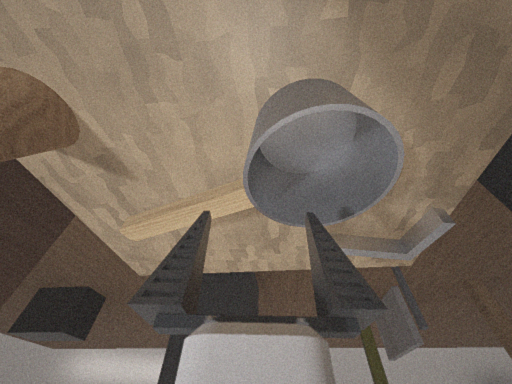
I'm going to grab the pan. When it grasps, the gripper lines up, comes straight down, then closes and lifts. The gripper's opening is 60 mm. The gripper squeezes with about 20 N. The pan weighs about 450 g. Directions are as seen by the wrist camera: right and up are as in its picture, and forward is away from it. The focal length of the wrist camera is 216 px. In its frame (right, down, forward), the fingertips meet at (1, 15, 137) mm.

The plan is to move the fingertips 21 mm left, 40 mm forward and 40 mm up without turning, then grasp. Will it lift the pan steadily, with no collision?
Yes

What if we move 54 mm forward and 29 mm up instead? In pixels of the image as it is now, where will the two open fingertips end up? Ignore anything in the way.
(223, 175) and (291, 176)

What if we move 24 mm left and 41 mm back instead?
(138, 224) and (273, 226)
